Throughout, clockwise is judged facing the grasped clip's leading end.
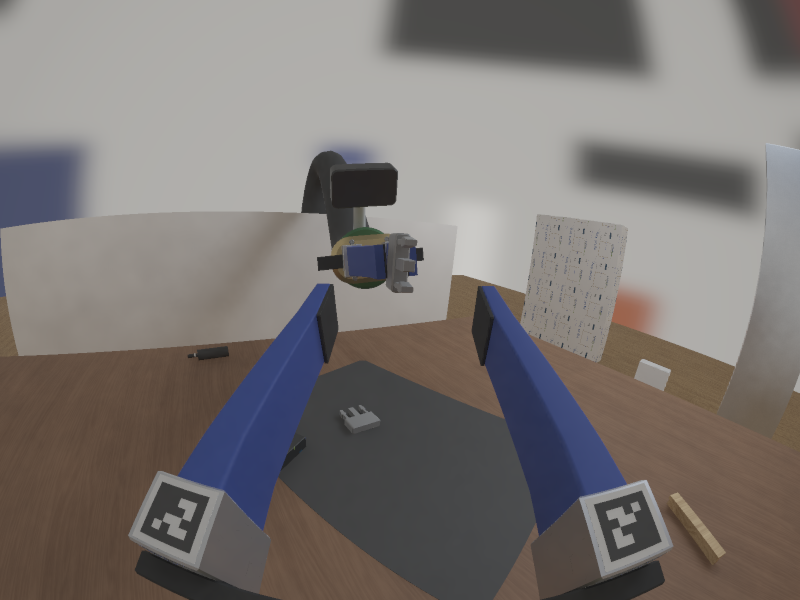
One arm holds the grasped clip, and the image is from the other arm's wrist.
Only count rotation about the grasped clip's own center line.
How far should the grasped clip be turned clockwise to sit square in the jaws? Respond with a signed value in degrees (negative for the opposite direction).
-8.5
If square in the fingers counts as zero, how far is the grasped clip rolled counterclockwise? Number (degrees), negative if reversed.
-8.5
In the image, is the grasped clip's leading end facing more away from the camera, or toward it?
Toward
